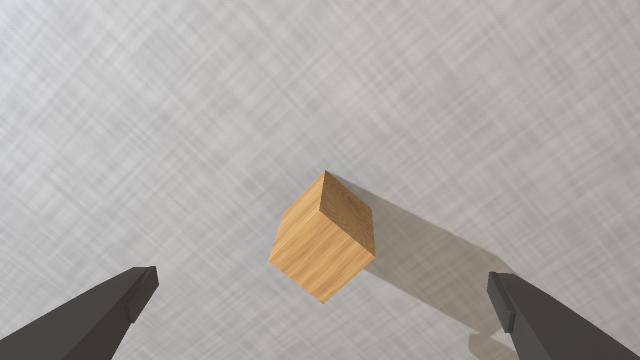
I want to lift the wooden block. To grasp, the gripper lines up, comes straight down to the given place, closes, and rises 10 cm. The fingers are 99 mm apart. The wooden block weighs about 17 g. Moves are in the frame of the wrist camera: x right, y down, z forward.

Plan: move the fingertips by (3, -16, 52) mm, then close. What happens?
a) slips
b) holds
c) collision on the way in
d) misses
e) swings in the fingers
b
